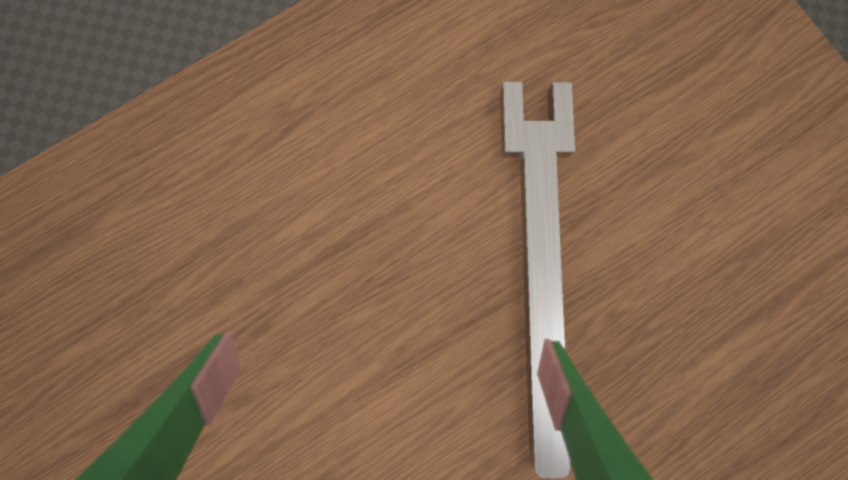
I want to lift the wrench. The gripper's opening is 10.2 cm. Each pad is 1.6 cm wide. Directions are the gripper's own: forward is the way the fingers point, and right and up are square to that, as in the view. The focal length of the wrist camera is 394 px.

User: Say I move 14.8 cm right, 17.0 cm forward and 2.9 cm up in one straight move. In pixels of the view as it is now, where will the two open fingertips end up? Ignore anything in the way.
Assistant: (550, 143) and (699, 146)

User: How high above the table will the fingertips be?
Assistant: 0.2 cm

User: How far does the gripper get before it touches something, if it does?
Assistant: About 20.0 cm
